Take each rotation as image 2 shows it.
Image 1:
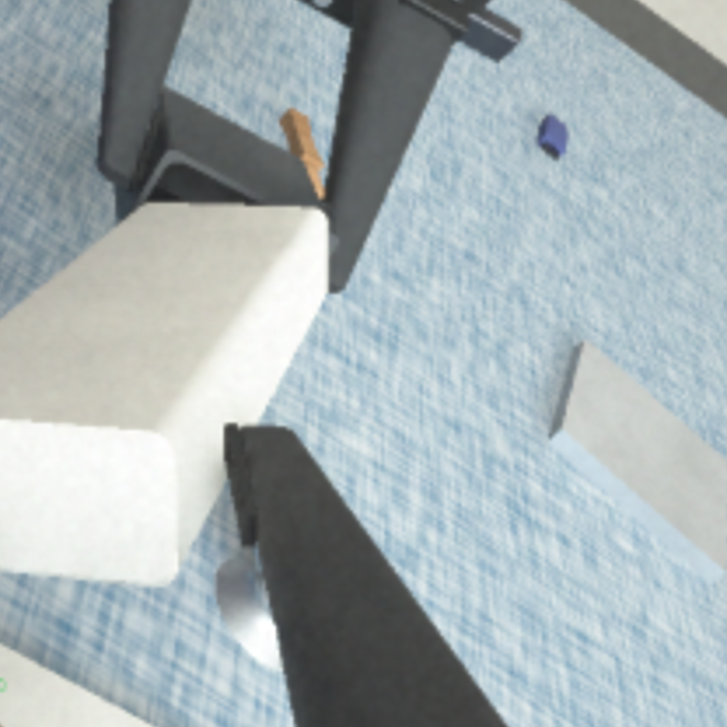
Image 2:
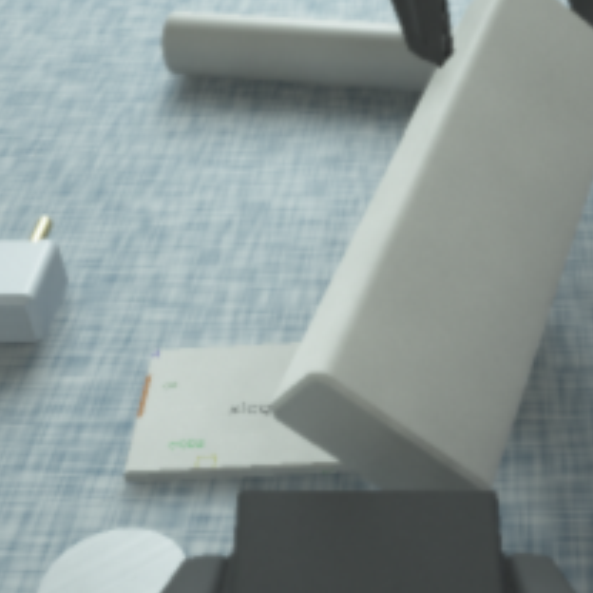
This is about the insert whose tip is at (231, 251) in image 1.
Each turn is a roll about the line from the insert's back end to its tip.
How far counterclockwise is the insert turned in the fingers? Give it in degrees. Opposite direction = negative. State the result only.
-2
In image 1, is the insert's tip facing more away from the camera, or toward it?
away
